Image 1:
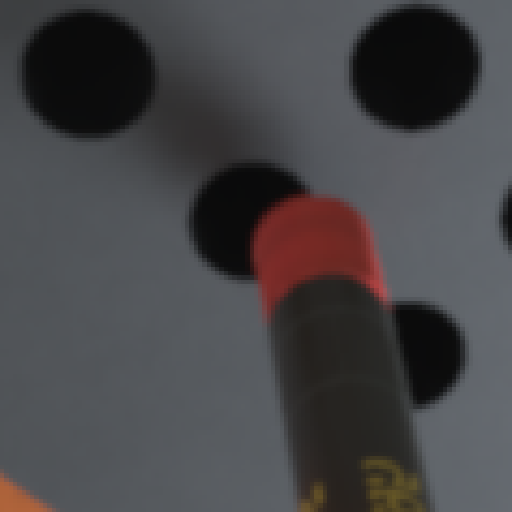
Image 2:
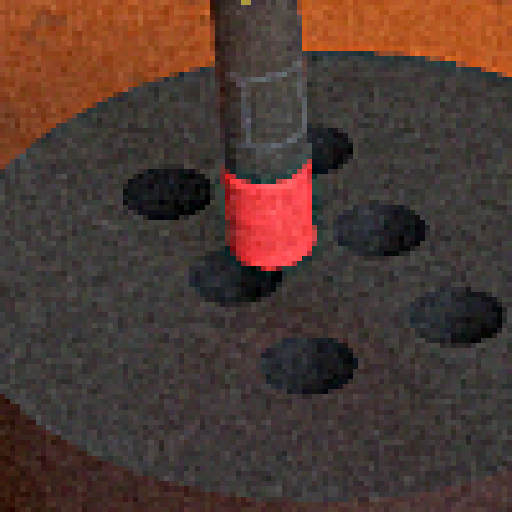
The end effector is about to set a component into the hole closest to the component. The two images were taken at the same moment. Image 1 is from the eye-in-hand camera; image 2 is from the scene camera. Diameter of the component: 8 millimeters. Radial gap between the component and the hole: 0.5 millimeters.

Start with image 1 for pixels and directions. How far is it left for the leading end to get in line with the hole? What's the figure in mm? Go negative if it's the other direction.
3.6
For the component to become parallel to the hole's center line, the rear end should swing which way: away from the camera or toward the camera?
toward
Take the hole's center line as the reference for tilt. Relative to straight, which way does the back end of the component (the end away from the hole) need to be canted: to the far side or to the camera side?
Camera side
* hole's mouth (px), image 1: (253, 222)
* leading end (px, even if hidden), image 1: (311, 240)
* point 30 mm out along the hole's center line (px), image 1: (296, 450)
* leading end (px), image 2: (271, 248)
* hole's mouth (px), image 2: (235, 276)
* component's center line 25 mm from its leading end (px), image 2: (256, 33)
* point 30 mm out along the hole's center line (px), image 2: (221, 8)
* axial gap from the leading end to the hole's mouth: 3.7 mm
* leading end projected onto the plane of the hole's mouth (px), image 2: (273, 280)
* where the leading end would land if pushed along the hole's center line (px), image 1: (306, 215)
